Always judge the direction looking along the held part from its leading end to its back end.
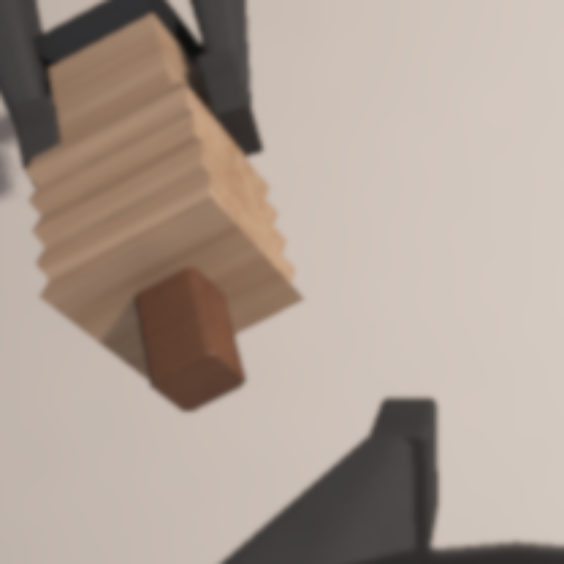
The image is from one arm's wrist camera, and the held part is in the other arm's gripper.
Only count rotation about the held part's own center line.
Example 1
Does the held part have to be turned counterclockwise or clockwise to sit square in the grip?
clockwise
